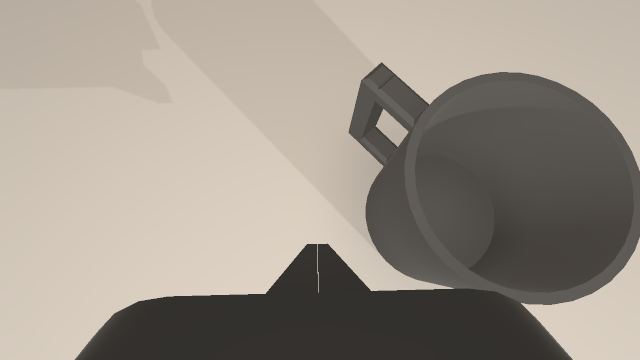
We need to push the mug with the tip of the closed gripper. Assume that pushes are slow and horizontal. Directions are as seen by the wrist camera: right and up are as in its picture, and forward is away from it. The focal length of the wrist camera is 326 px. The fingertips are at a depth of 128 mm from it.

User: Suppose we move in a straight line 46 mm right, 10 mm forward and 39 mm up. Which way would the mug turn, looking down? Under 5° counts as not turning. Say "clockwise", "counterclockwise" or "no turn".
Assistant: clockwise

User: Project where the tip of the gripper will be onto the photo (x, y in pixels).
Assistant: (426, 153)
